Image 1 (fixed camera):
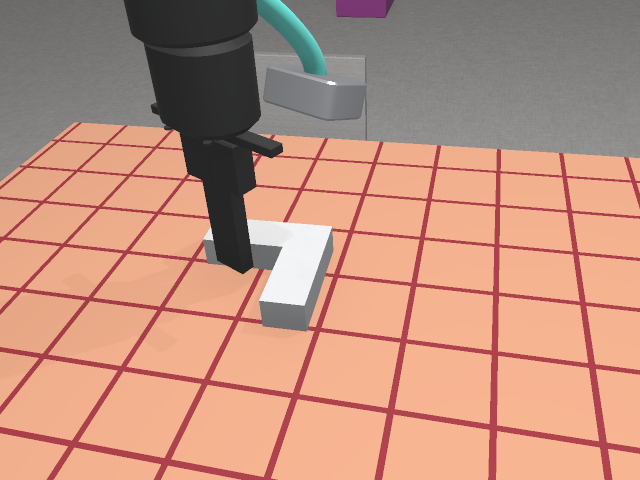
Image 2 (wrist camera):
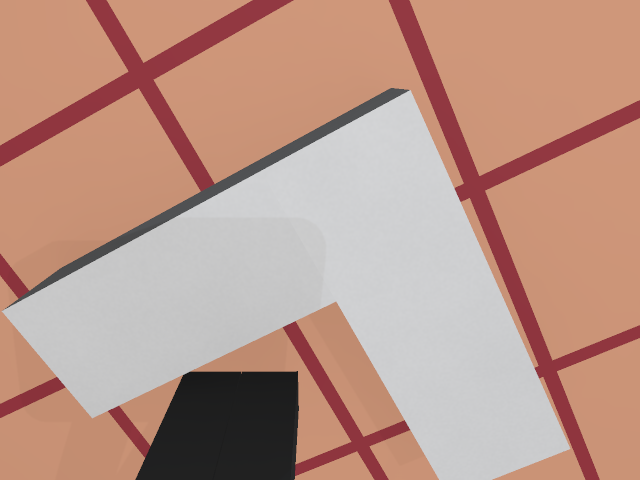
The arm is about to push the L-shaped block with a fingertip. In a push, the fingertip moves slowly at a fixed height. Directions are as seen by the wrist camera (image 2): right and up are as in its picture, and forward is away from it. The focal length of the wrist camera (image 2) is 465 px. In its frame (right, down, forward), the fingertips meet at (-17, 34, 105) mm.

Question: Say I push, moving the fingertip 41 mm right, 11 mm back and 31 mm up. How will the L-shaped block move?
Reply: It slides, and turns counterclockwise by about 15° (seen from above).

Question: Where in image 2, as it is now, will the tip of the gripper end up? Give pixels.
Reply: (436, 252)

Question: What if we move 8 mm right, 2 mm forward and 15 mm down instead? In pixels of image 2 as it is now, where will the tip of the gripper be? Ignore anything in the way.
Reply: (276, 451)

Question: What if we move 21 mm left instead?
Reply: (149, 390)

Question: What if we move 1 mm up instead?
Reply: (242, 387)
